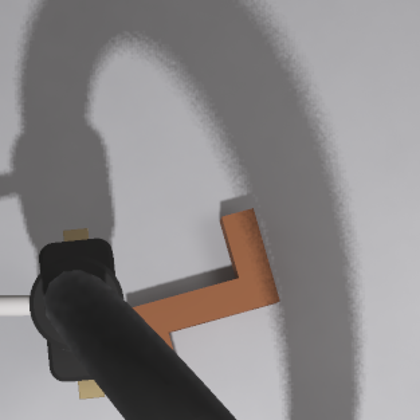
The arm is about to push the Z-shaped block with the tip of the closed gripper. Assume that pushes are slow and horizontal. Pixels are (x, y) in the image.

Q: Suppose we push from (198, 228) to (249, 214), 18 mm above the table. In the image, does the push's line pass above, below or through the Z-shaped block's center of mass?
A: Above it

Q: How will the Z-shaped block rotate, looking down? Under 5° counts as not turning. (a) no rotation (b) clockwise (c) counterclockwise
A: b
